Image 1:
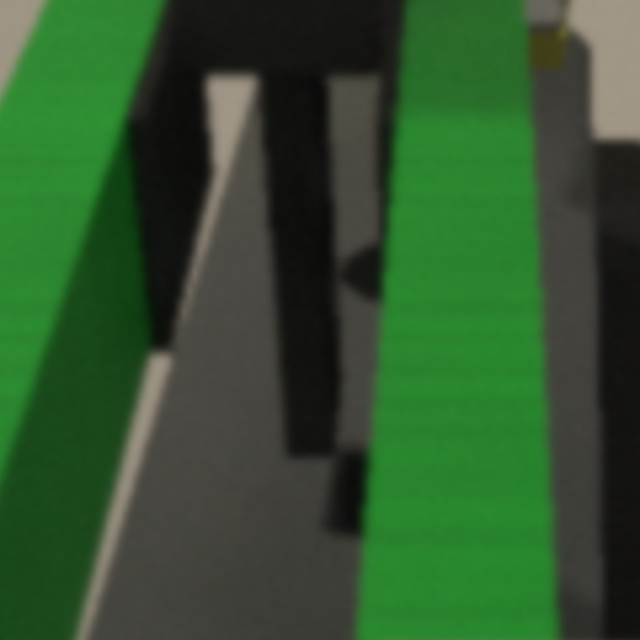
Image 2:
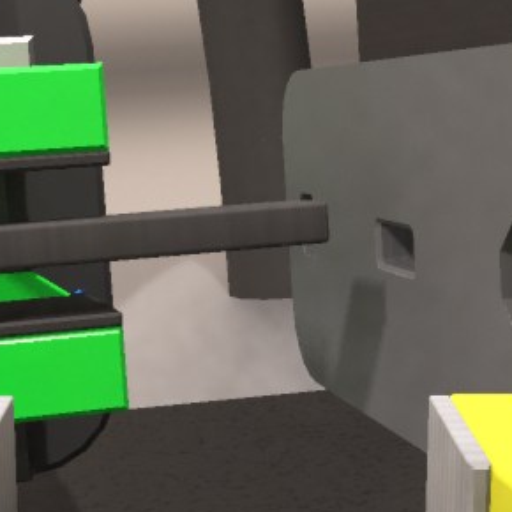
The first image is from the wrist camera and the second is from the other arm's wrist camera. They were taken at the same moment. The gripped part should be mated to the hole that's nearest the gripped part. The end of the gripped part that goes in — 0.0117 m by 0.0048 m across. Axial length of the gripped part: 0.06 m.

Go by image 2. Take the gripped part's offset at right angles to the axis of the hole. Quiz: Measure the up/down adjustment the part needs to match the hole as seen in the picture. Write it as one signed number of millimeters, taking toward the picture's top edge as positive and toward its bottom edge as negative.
-4 mm
